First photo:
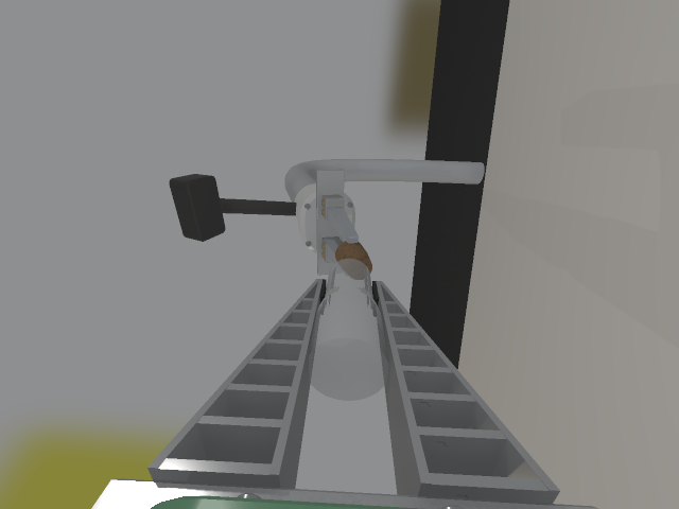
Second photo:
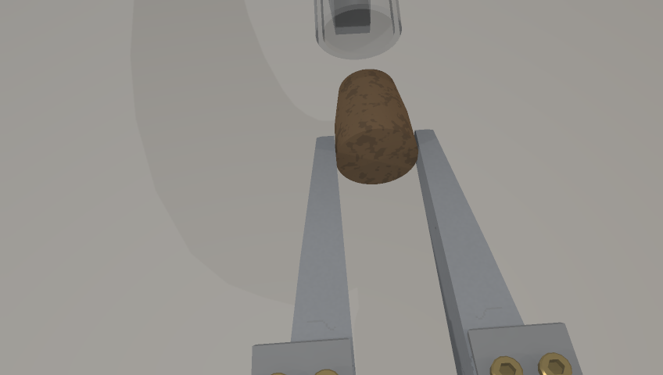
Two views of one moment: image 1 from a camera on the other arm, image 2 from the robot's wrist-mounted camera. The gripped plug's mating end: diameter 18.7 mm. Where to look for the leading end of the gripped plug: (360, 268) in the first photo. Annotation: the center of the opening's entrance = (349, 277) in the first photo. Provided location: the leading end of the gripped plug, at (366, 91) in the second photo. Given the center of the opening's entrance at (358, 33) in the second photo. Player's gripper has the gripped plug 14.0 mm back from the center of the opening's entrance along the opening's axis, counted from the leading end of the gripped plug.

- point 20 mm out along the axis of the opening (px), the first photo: (349, 262)
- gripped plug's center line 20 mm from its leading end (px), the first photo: (351, 256)
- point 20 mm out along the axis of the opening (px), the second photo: (364, 98)
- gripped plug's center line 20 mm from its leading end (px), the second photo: (375, 146)
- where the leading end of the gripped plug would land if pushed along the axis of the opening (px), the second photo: (363, 48)
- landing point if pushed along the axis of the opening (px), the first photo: (361, 280)

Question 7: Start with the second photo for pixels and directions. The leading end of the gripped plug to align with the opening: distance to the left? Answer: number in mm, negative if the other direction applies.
0.9

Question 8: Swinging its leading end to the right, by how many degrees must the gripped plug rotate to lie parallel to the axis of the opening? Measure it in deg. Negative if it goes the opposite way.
2

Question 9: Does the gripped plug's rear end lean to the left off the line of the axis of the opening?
no

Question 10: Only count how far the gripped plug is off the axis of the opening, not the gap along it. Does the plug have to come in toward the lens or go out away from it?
in

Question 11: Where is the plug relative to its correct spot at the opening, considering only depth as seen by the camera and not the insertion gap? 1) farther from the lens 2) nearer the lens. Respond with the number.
1

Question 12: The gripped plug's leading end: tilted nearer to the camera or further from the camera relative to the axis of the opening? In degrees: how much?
further, 16°

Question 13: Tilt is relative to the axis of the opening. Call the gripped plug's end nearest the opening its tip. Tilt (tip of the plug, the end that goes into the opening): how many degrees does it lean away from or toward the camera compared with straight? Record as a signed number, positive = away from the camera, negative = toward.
16°
